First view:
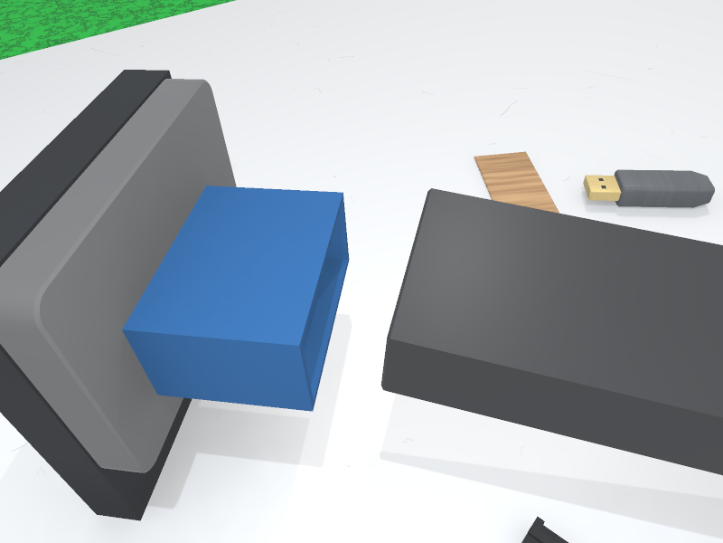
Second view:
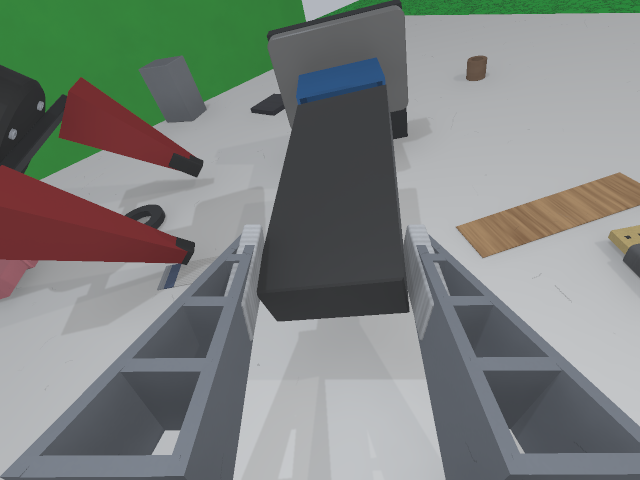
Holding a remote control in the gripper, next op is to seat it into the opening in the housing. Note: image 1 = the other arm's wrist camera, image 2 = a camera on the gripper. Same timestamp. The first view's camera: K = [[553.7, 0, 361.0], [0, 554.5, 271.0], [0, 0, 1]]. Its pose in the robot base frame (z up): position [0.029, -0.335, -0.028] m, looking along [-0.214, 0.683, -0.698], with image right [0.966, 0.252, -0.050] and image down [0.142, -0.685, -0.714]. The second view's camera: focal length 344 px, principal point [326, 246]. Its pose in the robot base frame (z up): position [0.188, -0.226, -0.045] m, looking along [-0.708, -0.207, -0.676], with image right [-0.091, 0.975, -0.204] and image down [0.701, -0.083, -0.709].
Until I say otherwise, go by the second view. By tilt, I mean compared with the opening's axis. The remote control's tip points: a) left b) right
b
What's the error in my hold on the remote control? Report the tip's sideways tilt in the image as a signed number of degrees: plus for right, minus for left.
6°
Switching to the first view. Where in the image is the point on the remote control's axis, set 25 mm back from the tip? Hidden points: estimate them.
[515, 307]
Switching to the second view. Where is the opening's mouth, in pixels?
[343, 108]
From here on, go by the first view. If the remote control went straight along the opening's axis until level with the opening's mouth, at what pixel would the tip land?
[327, 277]
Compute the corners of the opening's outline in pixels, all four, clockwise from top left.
[342, 201], [347, 259], [313, 401], [302, 344]
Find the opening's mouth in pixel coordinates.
[329, 294]
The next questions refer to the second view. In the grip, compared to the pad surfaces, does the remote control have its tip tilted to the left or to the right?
Right
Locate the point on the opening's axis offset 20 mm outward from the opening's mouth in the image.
[345, 123]
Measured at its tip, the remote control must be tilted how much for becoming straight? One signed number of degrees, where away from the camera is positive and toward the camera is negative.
+6°
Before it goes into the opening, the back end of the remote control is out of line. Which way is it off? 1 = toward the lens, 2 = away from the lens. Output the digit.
2
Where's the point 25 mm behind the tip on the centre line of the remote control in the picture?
[343, 139]
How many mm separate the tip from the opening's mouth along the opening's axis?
18 mm
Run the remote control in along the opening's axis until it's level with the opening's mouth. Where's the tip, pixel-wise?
[343, 99]
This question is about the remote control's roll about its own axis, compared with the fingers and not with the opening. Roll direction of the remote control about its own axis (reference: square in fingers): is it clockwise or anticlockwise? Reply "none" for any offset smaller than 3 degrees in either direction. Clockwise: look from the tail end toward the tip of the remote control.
Anticlockwise
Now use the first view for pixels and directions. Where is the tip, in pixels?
[405, 282]
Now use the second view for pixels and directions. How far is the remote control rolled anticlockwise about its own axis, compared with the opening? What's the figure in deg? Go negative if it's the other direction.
3
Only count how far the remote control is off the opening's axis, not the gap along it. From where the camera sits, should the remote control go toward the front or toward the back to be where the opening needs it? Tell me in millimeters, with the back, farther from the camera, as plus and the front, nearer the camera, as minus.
+5 mm
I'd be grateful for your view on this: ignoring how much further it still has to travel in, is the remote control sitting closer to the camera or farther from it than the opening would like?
closer
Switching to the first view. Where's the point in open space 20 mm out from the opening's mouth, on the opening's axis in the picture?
[412, 300]
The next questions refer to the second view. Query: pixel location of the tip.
[344, 112]
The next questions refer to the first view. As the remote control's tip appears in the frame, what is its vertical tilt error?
Tip tilted up
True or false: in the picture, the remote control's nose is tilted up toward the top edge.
True
